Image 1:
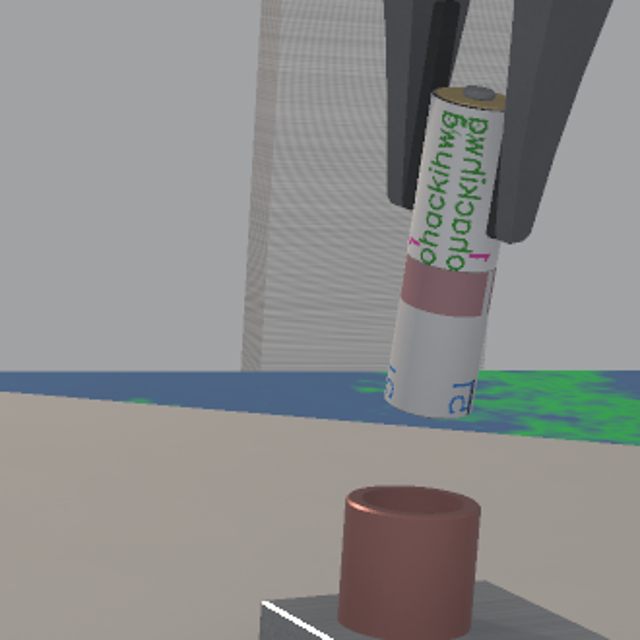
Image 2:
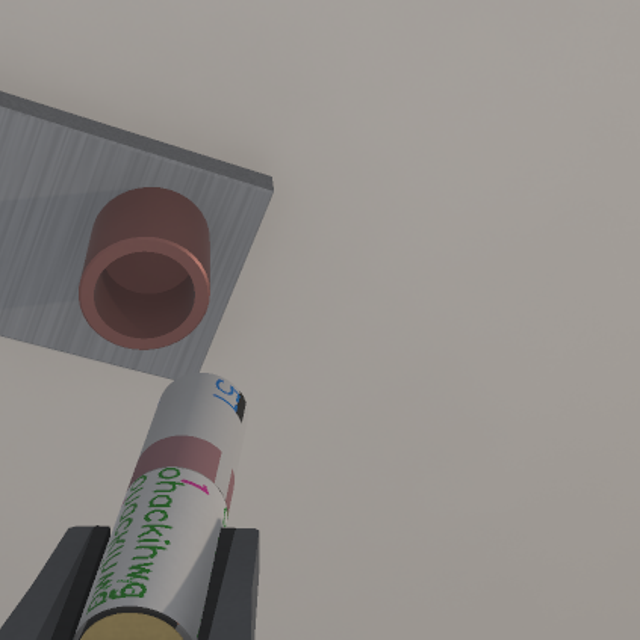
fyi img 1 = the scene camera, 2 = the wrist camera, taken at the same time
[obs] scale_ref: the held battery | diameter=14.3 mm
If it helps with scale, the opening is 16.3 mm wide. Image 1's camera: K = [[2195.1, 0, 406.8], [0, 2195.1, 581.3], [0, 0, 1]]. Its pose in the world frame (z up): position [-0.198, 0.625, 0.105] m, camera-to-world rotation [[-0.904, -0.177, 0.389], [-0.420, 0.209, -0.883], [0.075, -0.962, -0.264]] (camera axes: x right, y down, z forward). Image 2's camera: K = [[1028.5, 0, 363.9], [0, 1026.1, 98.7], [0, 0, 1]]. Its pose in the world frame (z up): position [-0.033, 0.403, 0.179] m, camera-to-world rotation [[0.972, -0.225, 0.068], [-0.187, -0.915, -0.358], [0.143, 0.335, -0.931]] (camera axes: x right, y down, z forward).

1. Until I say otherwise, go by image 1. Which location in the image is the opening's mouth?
[413, 500]
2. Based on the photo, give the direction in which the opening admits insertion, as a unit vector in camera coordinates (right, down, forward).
[-0.07, 0.96, 0.26]
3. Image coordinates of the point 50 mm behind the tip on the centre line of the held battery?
[478, 97]
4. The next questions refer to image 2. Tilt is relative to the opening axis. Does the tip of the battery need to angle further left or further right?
Further left
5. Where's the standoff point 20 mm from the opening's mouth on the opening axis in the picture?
[137, 366]
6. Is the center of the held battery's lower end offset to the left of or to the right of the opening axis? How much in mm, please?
Right, 10 mm
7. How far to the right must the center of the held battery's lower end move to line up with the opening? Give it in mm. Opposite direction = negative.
-10
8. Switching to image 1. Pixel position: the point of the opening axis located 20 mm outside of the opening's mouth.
[423, 373]
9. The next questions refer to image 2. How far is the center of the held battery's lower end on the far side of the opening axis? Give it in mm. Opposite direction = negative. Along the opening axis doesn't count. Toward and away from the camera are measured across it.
14
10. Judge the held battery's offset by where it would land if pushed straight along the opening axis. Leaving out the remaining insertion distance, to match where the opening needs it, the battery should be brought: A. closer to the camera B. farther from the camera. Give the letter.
A
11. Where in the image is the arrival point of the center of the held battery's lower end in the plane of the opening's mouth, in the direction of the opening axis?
[203, 367]
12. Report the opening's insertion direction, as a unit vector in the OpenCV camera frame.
[-0.14, -0.34, 0.93]
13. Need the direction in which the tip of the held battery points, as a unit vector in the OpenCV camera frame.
[0.01, -0.27, 0.96]
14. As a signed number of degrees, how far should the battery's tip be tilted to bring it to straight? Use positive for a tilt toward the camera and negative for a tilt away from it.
+3.3°
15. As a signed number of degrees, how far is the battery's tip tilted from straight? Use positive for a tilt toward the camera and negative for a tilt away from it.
-3.3°
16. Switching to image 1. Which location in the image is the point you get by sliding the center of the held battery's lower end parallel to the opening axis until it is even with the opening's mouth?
[422, 477]
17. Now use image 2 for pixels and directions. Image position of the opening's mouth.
[144, 295]
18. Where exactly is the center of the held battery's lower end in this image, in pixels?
[203, 411]
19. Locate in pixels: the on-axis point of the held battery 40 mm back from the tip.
[151, 595]
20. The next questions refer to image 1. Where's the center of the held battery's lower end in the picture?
[427, 404]
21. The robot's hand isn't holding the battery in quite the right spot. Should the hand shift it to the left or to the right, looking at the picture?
It should shift it to the left.
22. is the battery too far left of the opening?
no
